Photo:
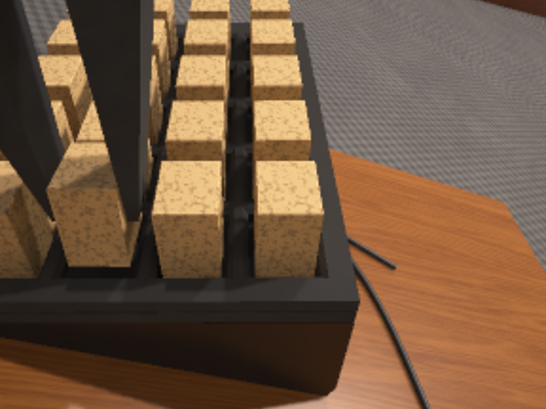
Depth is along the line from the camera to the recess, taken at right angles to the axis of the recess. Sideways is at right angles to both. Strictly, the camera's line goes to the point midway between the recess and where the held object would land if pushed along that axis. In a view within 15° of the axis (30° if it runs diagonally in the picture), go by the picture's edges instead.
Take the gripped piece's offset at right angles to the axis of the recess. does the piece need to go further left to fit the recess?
yes

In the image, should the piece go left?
Yes

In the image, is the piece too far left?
No

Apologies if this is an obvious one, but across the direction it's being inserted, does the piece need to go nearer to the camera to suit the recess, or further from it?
further

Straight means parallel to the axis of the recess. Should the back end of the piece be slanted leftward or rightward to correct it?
It should be slanted leftward.

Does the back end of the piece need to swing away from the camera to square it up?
No
